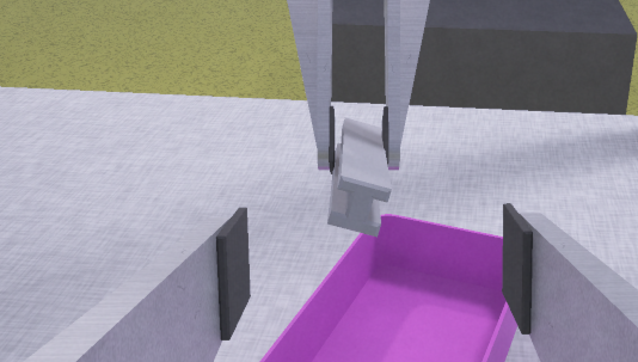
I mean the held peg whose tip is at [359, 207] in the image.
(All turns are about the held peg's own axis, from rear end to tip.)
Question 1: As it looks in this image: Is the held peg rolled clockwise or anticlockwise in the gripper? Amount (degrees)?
Clockwise, 16°
